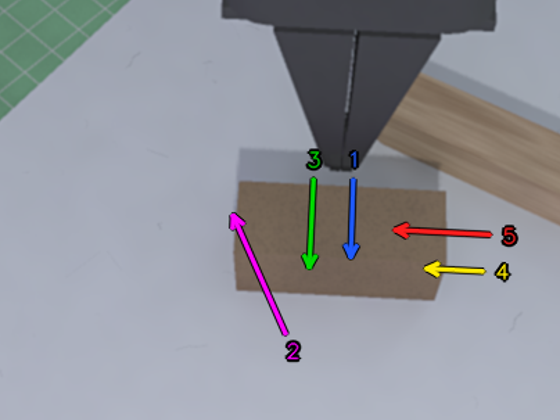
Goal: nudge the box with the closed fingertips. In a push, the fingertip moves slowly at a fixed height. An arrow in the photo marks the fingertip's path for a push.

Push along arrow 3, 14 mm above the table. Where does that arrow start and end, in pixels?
From (313, 179) to (309, 267)

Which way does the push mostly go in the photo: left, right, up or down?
down

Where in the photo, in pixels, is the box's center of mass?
(338, 242)

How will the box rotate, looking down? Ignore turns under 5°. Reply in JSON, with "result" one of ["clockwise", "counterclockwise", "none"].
{"result": "counterclockwise"}
